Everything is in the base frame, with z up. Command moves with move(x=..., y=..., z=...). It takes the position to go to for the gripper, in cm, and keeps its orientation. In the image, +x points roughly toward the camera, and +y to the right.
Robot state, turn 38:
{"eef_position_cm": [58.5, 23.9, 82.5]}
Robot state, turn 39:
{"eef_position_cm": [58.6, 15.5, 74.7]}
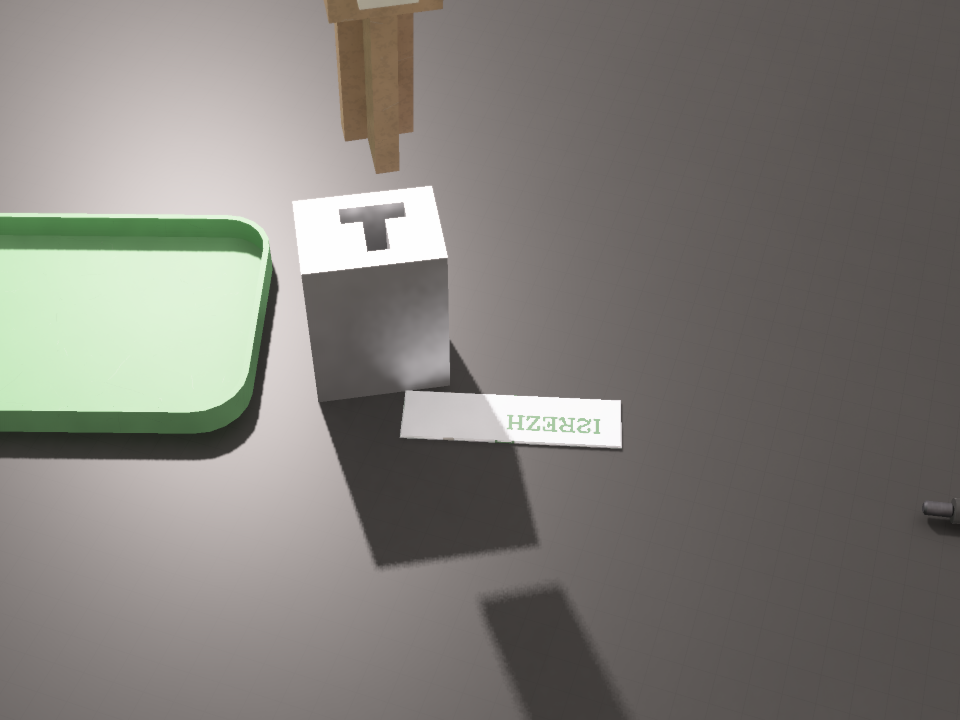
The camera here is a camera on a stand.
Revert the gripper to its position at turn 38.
move(x=58.5, y=23.9, z=82.5)
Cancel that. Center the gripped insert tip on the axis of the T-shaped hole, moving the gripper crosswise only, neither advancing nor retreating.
move(x=58.6, y=15.1, z=74.7)
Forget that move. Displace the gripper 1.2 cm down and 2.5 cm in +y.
move(x=58.6, y=18.0, z=73.5)
